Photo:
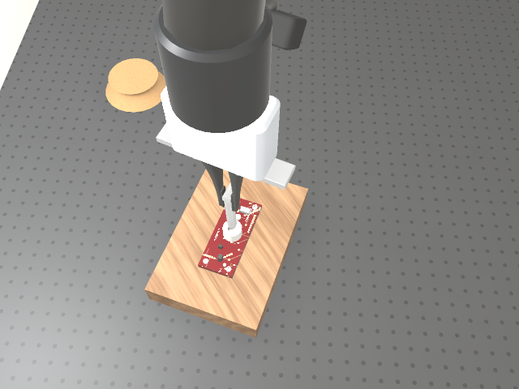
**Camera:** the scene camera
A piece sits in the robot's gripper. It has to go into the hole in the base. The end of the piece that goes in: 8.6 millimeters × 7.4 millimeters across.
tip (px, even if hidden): (232, 225)
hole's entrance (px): (232, 227)
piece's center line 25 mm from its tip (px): (230, 211)
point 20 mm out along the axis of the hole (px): (231, 217)
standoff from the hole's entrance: 2.7 mm
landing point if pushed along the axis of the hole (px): (232, 226)
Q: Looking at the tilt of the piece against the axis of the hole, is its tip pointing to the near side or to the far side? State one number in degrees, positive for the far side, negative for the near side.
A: 0.5
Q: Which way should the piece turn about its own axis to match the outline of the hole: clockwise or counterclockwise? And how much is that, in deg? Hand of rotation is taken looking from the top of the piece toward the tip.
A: Unclear from this view: somewhere between 6.0° clockwise and 23.0° counterclockwise. A closer look or another angle would help.
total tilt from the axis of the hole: 1.6°
